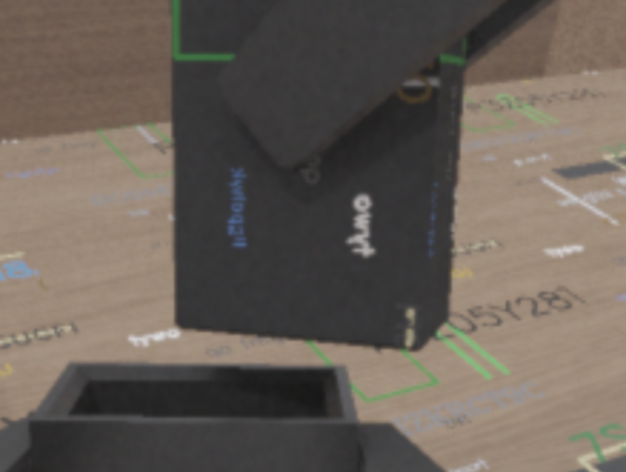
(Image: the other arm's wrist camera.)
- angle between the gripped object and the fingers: 48°
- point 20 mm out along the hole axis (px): x=199, y=265
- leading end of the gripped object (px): x=314, y=327
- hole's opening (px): x=201, y=390
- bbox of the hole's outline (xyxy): [61, 368, 330, 414]
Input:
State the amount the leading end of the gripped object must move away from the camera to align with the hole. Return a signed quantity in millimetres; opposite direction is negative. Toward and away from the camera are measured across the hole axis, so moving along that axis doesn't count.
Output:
-1.0
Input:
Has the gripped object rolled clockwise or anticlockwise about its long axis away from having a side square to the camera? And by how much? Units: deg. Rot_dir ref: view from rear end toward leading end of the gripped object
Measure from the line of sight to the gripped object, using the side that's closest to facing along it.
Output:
clockwise, 16°
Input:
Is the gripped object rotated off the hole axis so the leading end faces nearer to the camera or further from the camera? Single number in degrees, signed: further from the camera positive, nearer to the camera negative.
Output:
-1
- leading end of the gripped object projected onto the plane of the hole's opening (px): x=313, y=388
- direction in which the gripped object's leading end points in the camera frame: [-0.01, 0.96, 0.28]
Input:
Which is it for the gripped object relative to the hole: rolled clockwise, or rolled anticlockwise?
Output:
clockwise
